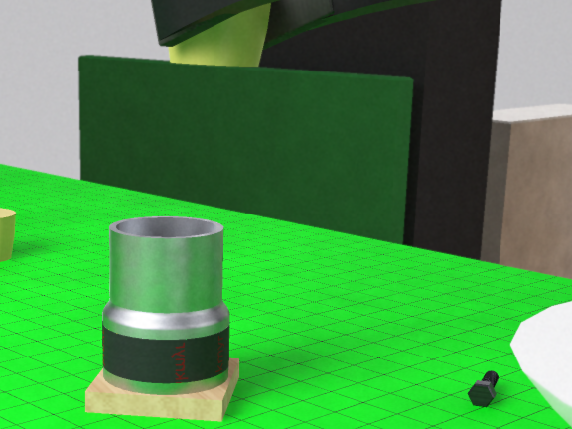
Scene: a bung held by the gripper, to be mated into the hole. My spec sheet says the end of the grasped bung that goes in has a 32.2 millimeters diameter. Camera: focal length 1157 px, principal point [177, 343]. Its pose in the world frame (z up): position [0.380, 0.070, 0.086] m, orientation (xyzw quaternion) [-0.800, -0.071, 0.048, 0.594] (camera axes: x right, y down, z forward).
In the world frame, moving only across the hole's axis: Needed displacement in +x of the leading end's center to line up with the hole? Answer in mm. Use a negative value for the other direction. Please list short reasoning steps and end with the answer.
Move right ≈ -14.8 mm, along [0.99, 0.16, 0.00]
Move away from the camera ≈ -2.8 mm, along [-0.16, 0.99, 0.00]
x: -14.8 × 0.99 + -2.8 × -0.16 = -14.2 mm
Final answer: -14.2
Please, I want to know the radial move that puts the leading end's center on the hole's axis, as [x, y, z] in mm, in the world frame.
[-14.2, -5.1, 0.0]
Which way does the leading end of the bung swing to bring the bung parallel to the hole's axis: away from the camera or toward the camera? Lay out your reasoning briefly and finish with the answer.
If it were straight, the bung would be seen about 87° from end-on
It's seen about 89° from end-on
Its rear end leans 89 - 87 = 2° away from the camera, so its leading end points toward the camera
Final answer: away
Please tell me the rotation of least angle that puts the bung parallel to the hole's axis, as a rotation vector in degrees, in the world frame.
[2, -2, 0]
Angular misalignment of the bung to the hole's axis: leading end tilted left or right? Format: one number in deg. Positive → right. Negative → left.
-2
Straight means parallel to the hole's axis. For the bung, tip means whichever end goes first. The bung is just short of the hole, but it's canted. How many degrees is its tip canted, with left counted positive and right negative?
+2°
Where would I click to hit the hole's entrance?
[166, 226]
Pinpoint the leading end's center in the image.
[214, 64]
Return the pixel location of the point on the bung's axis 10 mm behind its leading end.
[216, 31]
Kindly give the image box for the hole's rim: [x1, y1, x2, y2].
[116, 217, 217, 237]
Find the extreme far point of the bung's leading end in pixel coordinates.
[213, 63]
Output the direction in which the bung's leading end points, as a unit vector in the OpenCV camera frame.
[-0.05, 0.97, 0.26]
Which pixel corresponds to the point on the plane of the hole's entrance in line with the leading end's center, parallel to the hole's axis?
[211, 225]
